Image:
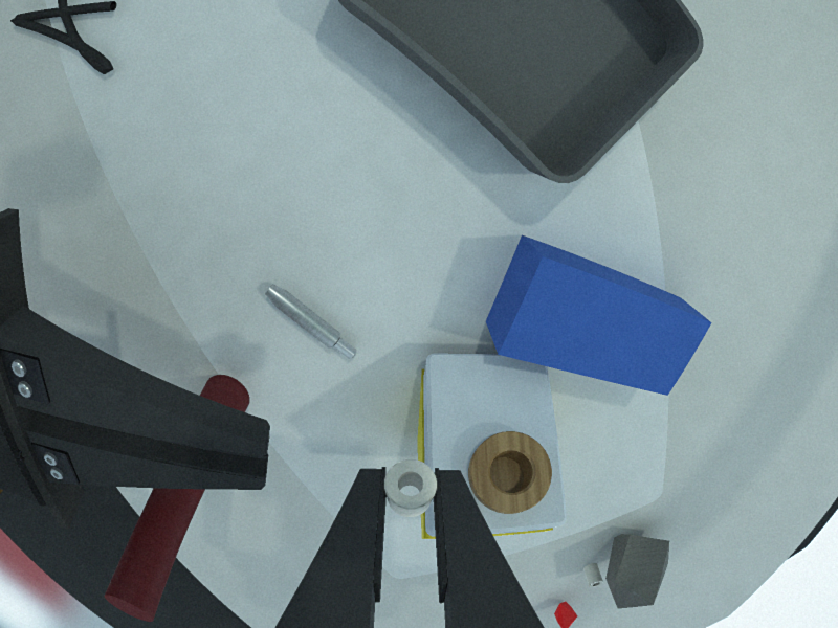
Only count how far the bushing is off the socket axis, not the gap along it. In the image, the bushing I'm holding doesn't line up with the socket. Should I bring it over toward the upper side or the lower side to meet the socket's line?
upper
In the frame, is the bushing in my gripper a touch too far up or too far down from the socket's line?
down
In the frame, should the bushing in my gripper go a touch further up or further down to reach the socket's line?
up
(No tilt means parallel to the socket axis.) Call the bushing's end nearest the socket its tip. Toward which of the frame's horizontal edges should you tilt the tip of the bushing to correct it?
Toward the top edge
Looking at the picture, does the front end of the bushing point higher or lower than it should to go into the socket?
lower
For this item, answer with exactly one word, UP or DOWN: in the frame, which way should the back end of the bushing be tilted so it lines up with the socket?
DOWN
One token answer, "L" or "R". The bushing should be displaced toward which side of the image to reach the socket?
R
